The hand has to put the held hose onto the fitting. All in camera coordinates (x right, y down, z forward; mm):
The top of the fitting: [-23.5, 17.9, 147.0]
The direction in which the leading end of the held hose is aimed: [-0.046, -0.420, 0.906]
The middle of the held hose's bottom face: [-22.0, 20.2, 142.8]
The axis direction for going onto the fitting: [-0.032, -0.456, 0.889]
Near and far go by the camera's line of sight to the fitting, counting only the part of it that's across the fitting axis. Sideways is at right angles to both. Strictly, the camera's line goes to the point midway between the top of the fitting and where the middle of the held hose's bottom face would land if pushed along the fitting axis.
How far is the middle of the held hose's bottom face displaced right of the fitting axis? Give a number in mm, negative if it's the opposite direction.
1.3
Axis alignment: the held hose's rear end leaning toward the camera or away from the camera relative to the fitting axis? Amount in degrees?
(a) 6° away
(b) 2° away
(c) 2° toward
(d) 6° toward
c
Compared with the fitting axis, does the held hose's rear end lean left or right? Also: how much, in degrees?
0°
